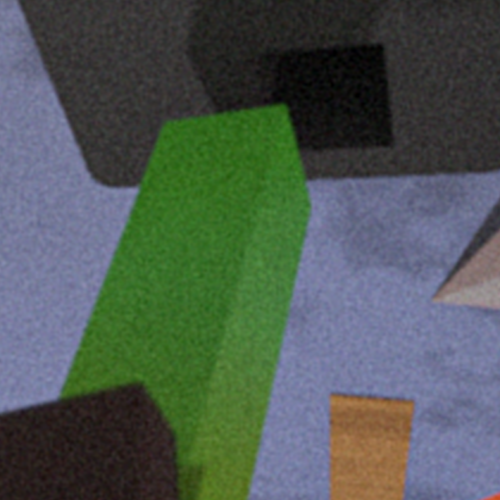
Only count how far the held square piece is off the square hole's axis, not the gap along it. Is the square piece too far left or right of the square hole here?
left
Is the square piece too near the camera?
No
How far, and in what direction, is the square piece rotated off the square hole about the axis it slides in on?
6 degrees counterclockwise
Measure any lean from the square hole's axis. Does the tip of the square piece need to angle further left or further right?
Further left
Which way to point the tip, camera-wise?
Toward the camera.
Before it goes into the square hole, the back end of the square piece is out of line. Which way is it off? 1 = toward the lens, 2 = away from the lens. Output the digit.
1
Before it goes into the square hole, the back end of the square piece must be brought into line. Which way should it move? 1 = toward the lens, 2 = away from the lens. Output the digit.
2
